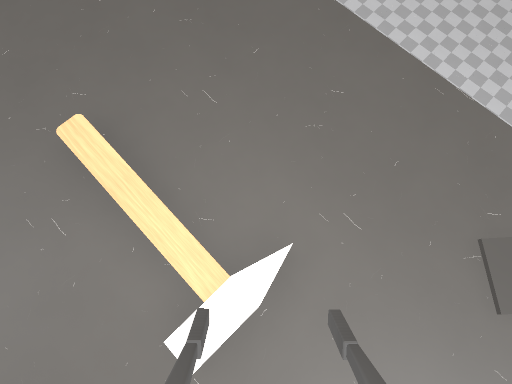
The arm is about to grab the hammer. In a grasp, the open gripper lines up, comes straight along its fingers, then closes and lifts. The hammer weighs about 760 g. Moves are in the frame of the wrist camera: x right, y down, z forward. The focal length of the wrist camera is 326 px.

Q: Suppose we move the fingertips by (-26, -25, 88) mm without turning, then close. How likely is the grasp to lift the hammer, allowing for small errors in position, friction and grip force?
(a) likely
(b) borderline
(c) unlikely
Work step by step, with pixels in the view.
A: Open fingertips: (192, 241) and (270, 242)
Their height above the table: 32 mm
Way in: clear.
Between the pads: nothing. They close 6 mm to the side of it.
Answer: c

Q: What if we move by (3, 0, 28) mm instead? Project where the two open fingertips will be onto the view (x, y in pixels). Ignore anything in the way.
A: (220, 298) and (321, 299)

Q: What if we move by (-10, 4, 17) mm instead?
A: (196, 311) and (304, 312)

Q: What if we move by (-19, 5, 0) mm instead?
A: (172, 325) and (290, 326)

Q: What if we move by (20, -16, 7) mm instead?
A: (248, 282) and (361, 283)
